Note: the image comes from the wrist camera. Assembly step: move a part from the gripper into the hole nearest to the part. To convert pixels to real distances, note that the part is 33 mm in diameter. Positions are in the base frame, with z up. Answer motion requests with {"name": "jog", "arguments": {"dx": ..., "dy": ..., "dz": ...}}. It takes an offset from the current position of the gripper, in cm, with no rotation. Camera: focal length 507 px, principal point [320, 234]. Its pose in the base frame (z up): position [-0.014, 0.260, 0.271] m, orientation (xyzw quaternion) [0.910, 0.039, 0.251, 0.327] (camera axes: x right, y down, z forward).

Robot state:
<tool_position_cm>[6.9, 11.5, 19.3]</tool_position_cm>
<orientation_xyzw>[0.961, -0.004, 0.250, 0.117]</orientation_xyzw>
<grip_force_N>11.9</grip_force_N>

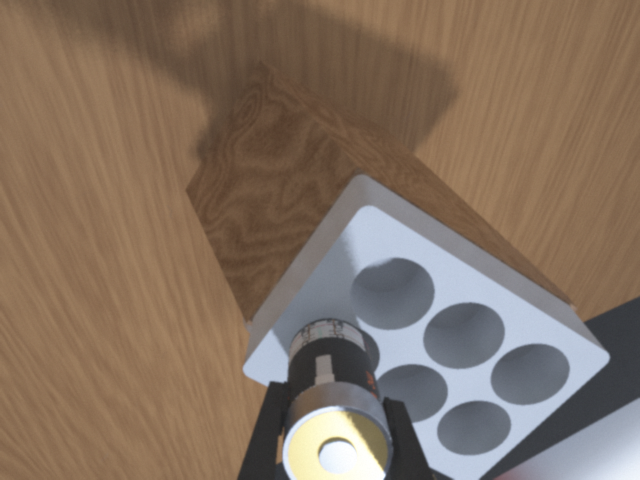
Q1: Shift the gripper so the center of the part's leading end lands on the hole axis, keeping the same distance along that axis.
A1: {"name": "jog", "arguments": {"dx": 0.5, "dy": -0.2, "dz": 0.3}}
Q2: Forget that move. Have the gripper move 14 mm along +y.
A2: {"name": "jog", "arguments": {"dx": 0.0, "dy": 1.4, "dz": 0.0}}
